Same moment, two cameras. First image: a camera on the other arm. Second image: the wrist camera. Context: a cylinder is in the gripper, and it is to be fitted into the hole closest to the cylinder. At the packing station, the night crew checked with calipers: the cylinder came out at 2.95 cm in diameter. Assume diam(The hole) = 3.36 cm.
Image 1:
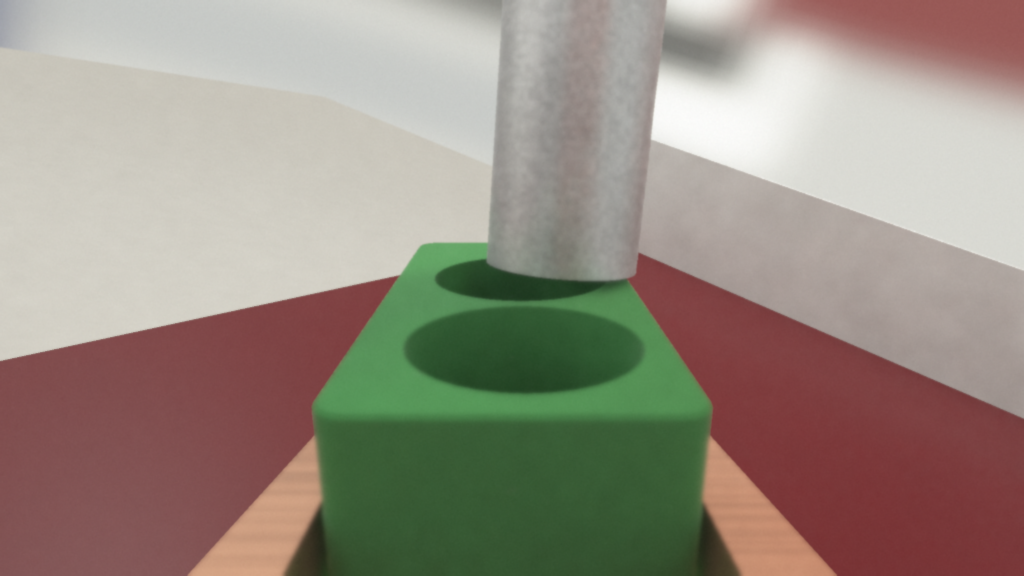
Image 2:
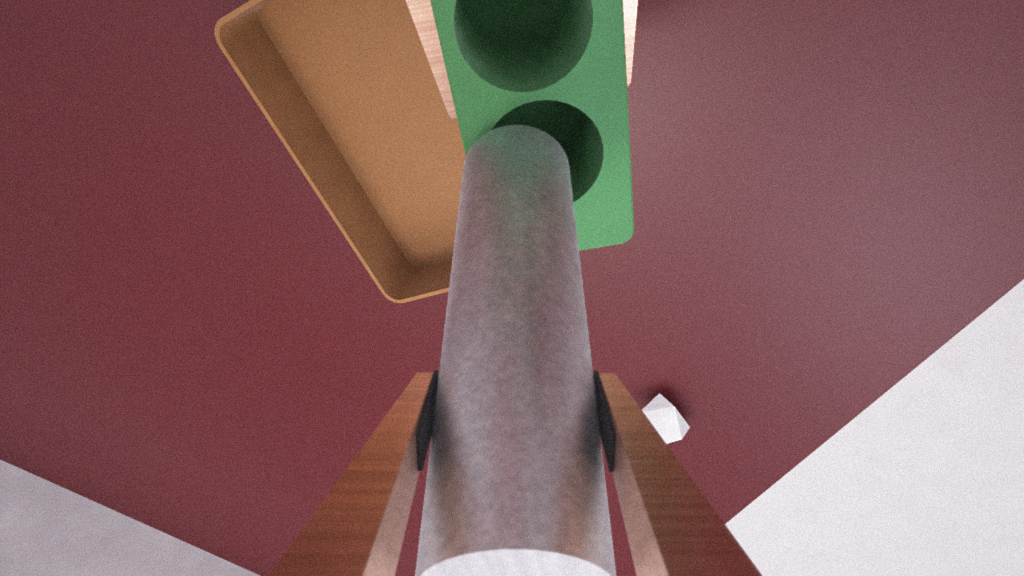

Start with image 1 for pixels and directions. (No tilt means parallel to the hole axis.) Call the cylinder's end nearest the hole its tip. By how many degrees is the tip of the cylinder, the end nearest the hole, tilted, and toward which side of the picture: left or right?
4° to the left

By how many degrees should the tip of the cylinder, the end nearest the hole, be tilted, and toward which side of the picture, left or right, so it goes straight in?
4° to the right

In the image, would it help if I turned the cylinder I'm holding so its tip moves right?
Yes

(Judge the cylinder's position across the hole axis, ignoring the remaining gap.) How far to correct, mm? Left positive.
7.9 mm

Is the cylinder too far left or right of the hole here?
right

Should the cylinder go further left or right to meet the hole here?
left

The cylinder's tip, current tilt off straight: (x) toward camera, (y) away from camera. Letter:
x

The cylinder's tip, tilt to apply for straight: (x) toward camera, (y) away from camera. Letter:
y

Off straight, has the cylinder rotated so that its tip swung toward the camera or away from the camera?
Toward the camera

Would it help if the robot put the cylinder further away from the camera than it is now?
No

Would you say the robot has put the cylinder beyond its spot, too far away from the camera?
Yes

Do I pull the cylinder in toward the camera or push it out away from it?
Pull it in toward the camera, 2.4 mm.
